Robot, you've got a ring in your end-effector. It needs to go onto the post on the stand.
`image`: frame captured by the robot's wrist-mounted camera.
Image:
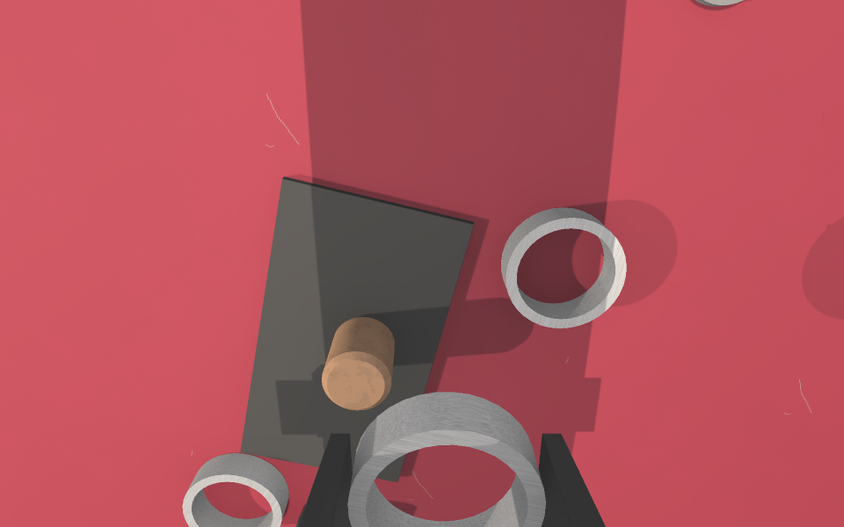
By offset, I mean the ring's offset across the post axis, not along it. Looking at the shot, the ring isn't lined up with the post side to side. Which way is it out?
Right

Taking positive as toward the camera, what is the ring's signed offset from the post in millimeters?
+15.8 mm

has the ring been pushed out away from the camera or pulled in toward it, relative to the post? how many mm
pulled in toward the camera, 15.8 mm

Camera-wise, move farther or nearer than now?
Farther
